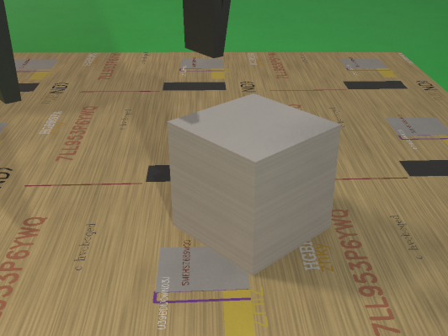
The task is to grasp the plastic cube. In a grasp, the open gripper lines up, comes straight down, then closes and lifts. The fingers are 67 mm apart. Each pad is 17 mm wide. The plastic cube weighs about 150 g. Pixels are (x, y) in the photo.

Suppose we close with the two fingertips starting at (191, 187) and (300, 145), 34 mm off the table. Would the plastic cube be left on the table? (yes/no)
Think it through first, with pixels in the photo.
Way in: clear.
The fingers overlap it by 21 mm from their tips.
Width at the pads: 55 mm
Once gripped, the pads press on it head-on.
Weight: about 150 g
Center of mass: (253, 177), 1 mm horizontally from the middle of where it's gripped
The pads can hold that.
Answer: no
